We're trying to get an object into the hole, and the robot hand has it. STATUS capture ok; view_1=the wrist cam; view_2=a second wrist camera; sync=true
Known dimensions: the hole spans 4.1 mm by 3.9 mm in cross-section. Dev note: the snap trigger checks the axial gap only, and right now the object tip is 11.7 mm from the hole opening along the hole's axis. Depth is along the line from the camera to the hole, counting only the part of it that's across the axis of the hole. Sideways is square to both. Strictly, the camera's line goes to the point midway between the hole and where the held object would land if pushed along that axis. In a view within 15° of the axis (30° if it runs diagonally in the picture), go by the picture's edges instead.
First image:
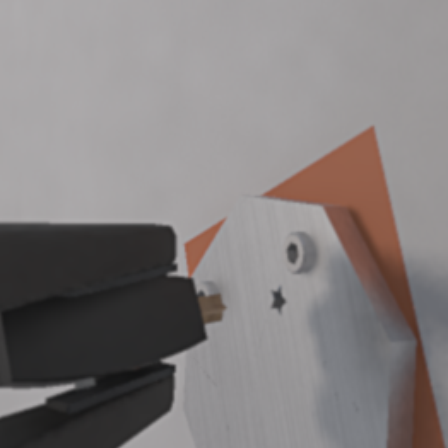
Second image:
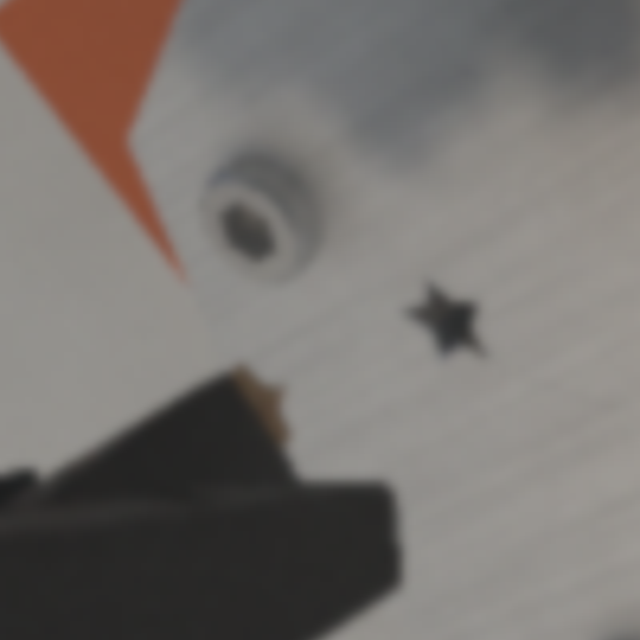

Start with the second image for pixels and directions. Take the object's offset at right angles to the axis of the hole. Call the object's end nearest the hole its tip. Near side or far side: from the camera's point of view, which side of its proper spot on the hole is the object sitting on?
Near side
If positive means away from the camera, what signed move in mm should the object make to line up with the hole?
+1.7 mm
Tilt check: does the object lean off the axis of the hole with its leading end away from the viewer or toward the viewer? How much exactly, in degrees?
Away, 8°
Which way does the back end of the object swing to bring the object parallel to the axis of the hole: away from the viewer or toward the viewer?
Away
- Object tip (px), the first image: (219, 306)
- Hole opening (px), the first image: (277, 300)
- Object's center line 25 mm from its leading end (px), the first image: (45, 339)
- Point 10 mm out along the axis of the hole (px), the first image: (217, 303)
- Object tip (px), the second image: (258, 404)
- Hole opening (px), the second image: (446, 322)
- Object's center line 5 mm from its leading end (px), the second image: (190, 464)
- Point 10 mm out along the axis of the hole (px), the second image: (318, 454)
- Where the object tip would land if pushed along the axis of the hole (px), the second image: (413, 252)
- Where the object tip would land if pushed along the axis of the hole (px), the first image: (291, 302)
